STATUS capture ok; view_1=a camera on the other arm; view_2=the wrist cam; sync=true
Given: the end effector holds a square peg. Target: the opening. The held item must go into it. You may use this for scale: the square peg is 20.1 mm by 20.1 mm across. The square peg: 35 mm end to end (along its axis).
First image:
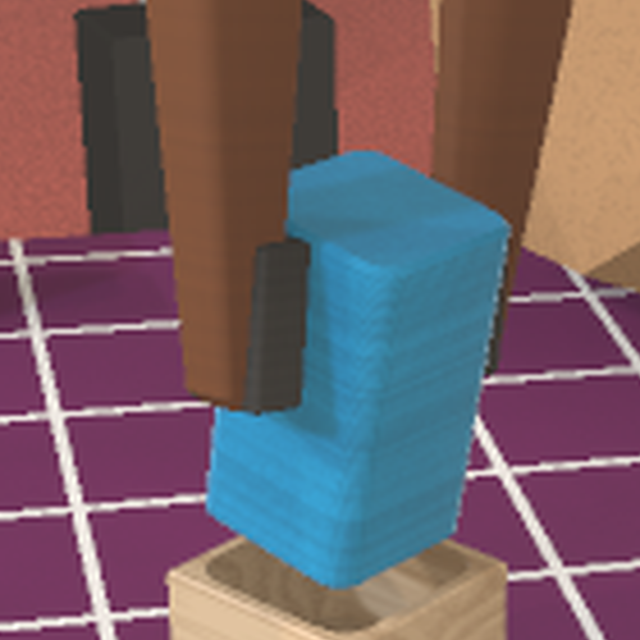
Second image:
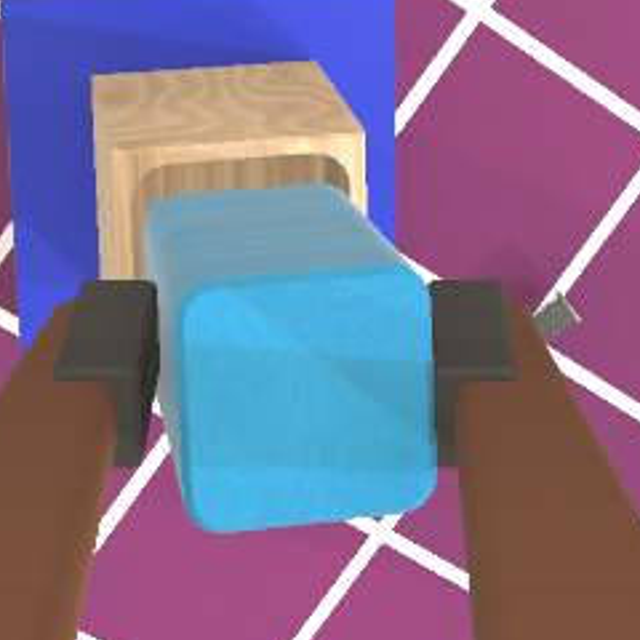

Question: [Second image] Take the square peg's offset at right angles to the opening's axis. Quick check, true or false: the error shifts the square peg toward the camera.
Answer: False
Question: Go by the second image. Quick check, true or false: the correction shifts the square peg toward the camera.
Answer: True
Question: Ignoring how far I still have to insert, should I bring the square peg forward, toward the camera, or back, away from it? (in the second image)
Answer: I should bring it forward.
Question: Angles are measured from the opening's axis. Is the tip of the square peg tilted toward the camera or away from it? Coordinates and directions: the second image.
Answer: away
